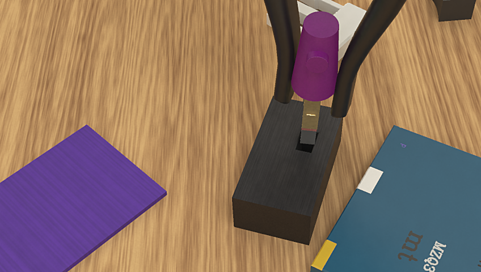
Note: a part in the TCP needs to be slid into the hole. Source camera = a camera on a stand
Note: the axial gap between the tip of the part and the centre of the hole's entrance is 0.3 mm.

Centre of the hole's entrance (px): (306, 140)
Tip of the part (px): (308, 134)
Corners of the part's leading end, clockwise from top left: (302, 124), (315, 125), (314, 144), (300, 143)
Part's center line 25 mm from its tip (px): (313, 93)
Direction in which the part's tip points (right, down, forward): [-0.01, 0.65, 0.76]
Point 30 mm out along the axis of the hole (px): (309, 89)

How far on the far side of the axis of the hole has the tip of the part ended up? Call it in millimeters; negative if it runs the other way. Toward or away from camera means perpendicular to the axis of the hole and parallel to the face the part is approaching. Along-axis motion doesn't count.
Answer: 3.0

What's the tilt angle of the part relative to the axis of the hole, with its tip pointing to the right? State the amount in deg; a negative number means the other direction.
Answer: -2

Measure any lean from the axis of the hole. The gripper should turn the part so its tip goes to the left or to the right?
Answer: So the tip goes to the right.

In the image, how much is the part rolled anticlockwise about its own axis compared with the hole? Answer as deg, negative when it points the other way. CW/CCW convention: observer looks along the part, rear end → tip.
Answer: 11

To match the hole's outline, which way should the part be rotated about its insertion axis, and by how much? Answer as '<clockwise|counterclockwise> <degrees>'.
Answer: clockwise 11

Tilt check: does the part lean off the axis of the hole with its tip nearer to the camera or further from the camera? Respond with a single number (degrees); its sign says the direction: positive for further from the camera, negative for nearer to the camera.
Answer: 1

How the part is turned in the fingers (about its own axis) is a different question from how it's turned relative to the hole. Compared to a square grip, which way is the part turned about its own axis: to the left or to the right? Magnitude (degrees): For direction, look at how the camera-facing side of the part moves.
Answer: 13° right
